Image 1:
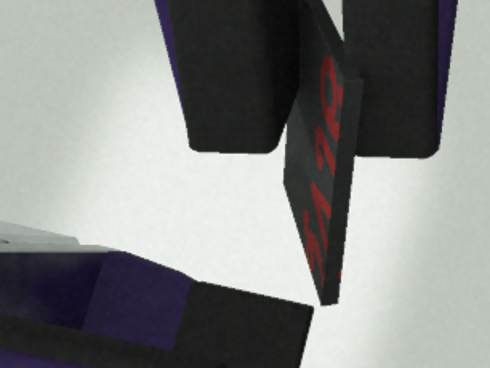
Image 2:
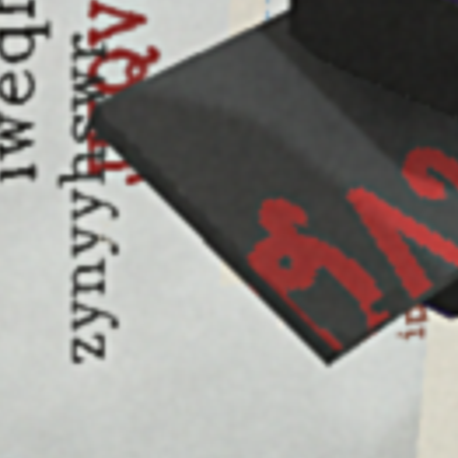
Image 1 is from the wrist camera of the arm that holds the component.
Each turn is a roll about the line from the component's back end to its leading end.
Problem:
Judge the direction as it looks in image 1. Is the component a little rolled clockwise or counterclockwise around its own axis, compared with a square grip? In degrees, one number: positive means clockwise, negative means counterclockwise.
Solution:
-22
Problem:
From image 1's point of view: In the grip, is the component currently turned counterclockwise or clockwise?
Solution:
counterclockwise
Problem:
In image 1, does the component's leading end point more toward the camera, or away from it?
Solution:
away
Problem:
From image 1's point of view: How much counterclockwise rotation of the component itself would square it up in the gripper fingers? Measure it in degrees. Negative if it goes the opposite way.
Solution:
-22
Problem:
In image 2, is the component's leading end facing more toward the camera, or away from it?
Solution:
toward
